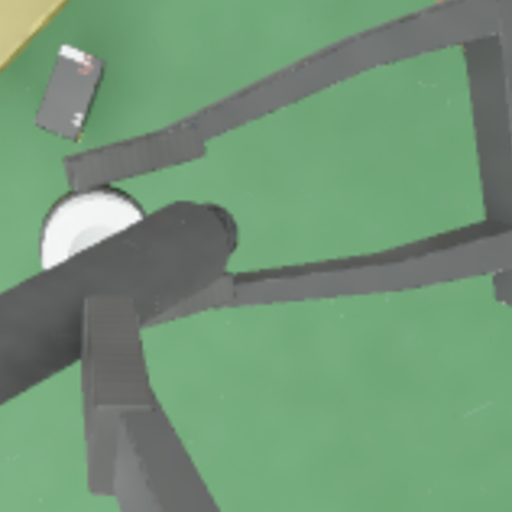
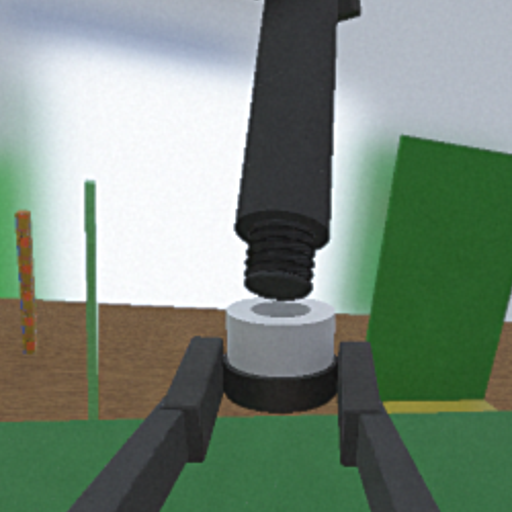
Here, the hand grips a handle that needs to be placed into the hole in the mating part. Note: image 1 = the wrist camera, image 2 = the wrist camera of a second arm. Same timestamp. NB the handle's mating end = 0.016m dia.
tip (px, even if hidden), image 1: (210, 233)
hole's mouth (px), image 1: (99, 256)
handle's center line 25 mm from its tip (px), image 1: (163, 259)
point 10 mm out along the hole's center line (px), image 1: (101, 263)
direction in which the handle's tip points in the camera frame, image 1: [0.54, -0.34, 0.77]
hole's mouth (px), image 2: (281, 309)
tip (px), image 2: (277, 289)
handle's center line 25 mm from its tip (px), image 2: (286, 185)
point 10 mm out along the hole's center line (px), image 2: (281, 272)
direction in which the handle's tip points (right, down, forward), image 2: [-0.06, 0.98, -0.19]
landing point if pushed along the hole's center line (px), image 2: (277, 342)
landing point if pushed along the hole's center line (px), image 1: (203, 225)
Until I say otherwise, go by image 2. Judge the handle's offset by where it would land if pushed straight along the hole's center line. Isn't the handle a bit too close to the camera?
Yes
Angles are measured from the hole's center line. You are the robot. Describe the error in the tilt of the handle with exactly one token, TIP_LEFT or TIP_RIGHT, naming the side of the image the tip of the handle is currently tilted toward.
TIP_LEFT
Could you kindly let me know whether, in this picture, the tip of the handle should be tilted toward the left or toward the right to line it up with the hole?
The tip should be tilted toward the right.
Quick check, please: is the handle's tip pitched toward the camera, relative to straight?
Yes
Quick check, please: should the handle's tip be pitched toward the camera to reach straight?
No
